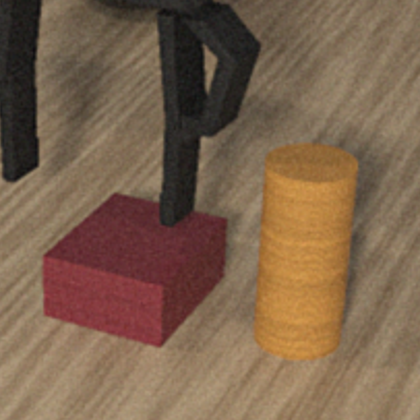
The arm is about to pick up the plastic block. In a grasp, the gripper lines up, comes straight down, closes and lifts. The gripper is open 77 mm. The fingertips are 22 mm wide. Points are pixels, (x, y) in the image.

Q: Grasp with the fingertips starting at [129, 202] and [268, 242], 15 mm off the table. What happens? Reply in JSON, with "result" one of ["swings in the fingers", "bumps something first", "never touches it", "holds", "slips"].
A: {"result": "never touches it"}
